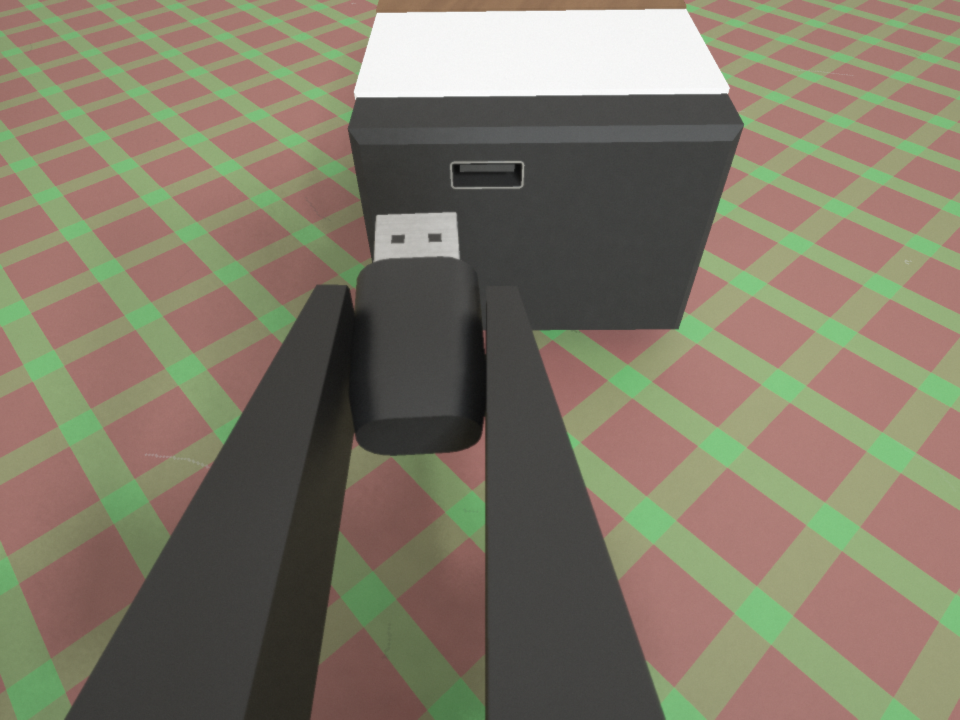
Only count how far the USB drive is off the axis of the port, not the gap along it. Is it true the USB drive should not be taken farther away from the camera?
No

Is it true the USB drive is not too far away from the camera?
Yes

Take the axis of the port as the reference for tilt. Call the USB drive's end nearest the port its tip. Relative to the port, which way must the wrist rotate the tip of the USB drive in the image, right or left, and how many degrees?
Right, 4 degrees

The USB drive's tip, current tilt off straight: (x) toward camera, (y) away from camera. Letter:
x

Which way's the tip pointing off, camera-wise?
Toward the camera.

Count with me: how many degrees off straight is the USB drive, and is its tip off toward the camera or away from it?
4 degrees, toward the camera.

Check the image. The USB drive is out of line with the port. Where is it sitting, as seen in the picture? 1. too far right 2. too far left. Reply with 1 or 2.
2
